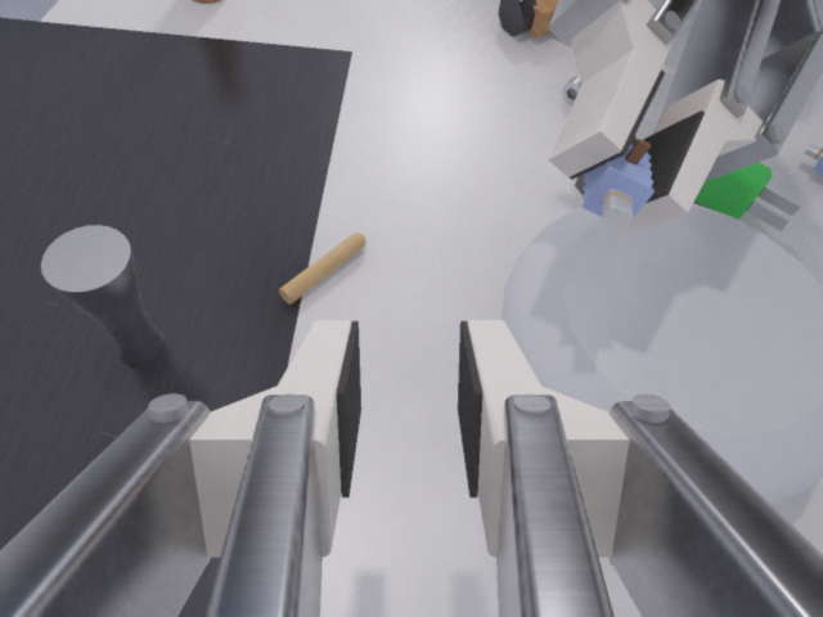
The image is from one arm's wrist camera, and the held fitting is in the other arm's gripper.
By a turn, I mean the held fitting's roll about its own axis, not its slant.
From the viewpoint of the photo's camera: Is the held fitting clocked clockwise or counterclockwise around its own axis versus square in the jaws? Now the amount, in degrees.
Counterclockwise, 17°

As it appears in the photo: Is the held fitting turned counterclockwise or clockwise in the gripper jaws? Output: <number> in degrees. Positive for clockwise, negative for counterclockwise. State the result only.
-17

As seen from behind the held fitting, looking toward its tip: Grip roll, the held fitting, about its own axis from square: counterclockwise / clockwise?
Clockwise

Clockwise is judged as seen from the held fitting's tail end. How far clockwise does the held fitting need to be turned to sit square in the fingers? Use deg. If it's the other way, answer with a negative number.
-17
